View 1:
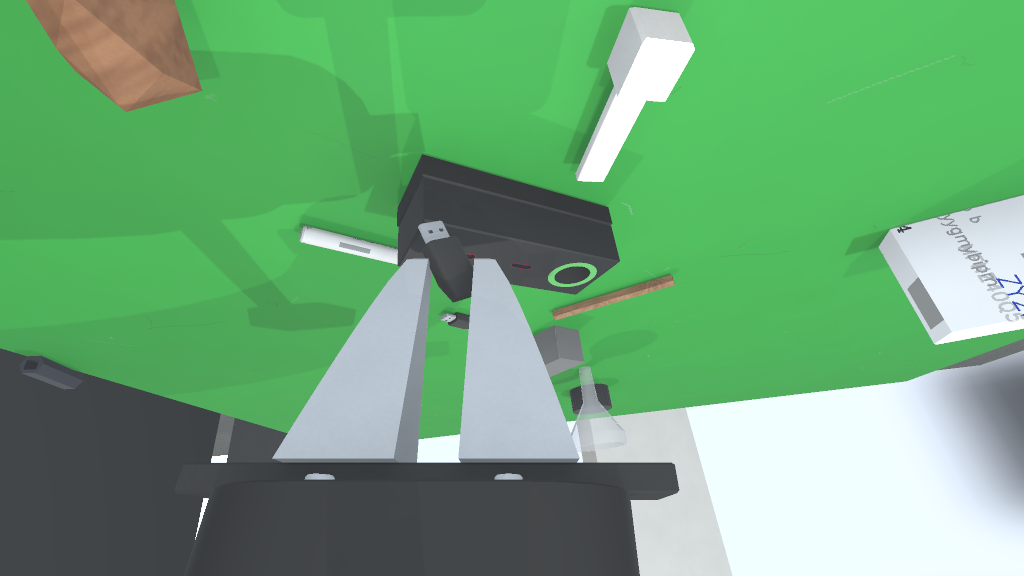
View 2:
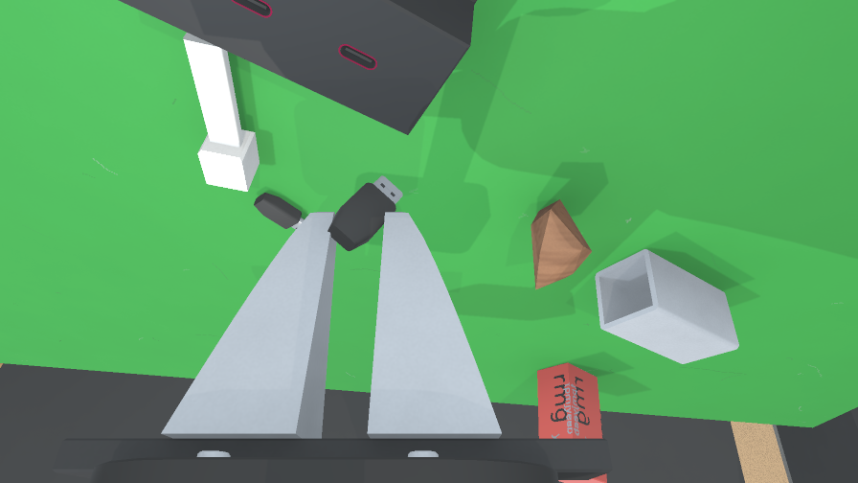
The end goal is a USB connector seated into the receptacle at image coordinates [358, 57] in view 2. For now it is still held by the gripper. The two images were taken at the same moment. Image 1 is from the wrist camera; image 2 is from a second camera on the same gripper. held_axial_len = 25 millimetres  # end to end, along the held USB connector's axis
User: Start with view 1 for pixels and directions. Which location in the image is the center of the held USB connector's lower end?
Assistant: [429, 223]

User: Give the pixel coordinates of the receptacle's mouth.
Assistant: [463, 255]

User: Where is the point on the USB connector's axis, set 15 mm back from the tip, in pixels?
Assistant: [450, 266]

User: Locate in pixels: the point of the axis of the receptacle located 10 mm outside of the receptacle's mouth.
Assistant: [465, 278]

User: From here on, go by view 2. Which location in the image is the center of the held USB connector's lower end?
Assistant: [391, 186]

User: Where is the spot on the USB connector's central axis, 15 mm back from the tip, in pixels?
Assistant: [363, 215]

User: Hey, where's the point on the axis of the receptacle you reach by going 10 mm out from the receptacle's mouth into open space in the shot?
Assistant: [349, 84]

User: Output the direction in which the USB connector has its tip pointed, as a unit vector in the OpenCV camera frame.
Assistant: [0.45, -0.59, 0.67]

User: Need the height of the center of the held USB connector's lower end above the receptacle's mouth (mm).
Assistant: 9.3 mm

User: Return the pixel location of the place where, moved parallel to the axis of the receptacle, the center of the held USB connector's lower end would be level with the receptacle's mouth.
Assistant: [396, 162]

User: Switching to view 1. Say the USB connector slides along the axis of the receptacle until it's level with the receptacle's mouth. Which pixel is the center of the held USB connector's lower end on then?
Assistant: [429, 199]

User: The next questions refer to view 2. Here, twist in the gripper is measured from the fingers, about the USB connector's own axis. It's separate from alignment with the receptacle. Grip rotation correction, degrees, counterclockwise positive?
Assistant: +34°

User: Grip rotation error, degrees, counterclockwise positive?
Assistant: -34°

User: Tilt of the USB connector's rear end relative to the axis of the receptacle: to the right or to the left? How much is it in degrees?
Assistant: left, 24°

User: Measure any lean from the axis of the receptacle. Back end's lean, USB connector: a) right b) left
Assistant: b

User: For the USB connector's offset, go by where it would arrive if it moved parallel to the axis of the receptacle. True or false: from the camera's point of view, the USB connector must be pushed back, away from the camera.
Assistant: False

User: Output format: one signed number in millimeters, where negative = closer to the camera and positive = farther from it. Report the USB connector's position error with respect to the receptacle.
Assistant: 31.5

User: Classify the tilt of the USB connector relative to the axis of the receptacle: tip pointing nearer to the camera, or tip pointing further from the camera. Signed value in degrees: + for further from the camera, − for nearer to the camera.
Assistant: 7

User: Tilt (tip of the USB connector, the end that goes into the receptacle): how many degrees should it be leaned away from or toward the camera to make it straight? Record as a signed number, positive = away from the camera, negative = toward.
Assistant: -7°
